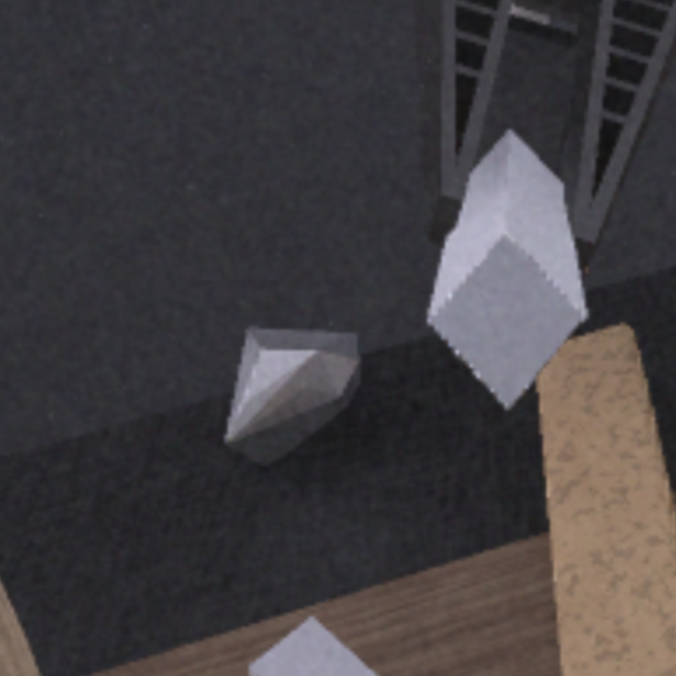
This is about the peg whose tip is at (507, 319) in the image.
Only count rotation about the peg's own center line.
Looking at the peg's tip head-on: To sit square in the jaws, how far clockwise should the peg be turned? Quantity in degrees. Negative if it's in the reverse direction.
-27
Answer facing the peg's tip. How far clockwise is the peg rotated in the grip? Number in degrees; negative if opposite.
27
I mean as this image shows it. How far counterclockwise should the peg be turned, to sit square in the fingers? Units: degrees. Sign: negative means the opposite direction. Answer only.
27
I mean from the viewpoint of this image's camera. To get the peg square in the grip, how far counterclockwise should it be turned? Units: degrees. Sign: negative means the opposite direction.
27
